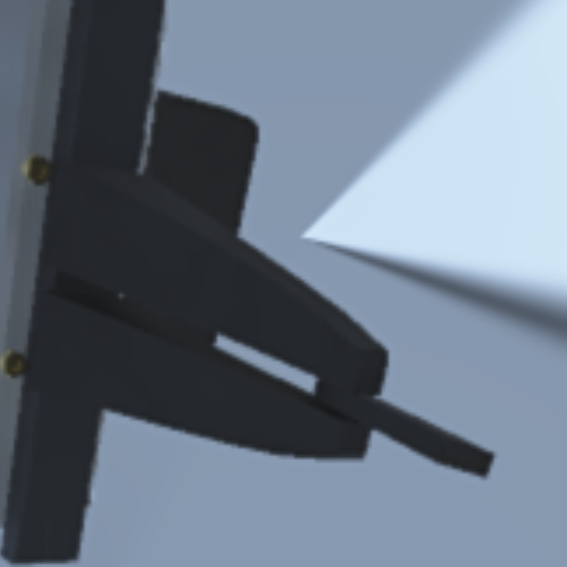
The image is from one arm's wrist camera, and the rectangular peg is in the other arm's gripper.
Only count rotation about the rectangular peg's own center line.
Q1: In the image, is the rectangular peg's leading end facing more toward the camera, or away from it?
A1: Toward

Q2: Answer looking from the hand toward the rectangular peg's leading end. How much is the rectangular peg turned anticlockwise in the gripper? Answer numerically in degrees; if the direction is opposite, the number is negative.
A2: 7

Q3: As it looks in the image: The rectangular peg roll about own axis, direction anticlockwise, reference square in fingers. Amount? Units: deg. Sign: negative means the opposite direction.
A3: -7

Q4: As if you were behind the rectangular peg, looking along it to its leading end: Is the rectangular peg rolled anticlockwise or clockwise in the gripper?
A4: Anticlockwise
